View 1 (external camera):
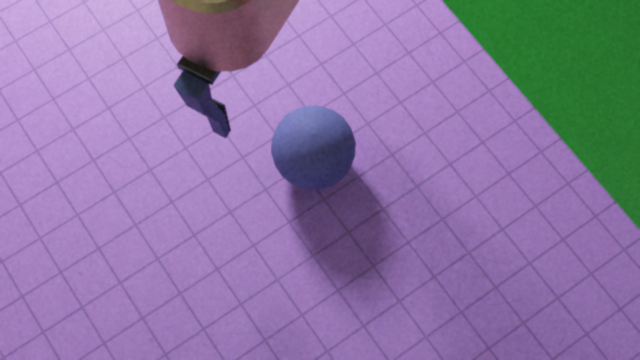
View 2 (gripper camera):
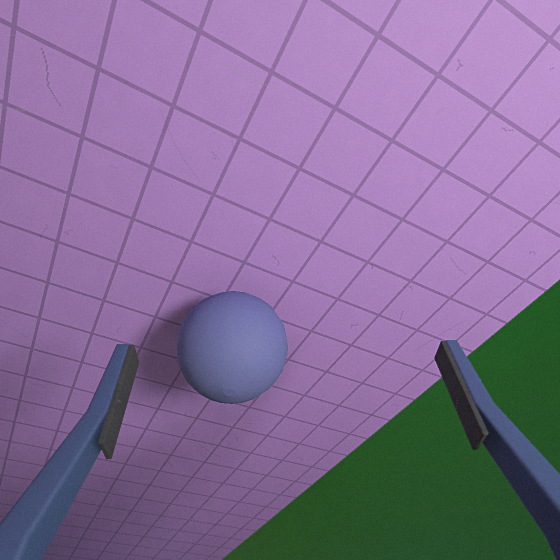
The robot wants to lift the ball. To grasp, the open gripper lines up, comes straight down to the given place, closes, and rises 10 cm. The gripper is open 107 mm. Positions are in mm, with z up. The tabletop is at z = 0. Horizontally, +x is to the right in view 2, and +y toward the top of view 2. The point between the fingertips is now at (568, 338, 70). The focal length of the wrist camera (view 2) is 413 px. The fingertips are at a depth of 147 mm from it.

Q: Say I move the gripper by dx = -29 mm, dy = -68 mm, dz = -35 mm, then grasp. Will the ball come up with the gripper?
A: No

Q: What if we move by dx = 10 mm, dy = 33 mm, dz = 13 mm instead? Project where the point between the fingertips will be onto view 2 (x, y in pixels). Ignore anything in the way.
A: (329, 306)

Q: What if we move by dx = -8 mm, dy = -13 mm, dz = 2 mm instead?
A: (267, 379)

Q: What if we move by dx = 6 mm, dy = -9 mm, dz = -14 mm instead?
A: (302, 339)

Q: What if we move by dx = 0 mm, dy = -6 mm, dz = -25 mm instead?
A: (285, 314)

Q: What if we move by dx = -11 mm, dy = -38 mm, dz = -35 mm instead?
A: (261, 348)

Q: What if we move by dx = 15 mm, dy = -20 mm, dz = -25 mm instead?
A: (320, 335)

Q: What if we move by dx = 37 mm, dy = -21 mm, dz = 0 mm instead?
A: (382, 383)
